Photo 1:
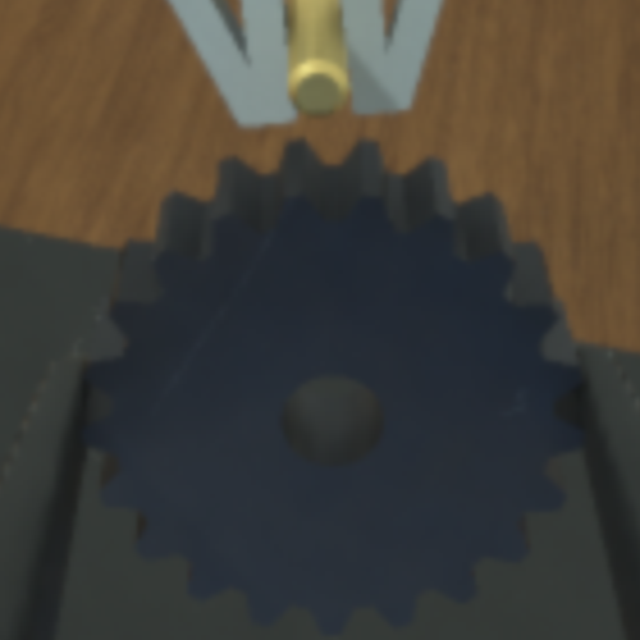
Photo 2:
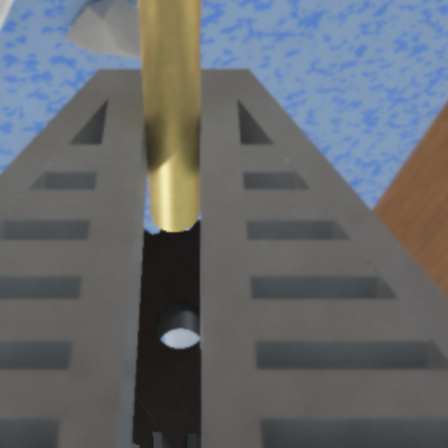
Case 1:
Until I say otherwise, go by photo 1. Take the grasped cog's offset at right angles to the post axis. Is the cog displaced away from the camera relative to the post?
Yes
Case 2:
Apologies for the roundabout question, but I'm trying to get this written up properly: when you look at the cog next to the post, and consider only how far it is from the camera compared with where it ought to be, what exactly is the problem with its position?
It's too far from the camera
